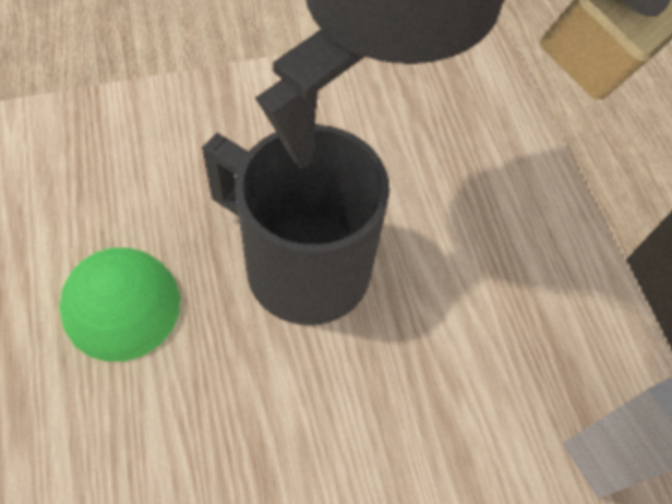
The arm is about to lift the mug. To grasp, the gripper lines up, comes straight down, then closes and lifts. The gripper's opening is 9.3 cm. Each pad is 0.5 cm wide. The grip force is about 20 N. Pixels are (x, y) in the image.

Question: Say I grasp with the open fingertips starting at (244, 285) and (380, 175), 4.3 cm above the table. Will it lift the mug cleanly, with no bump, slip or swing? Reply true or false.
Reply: true
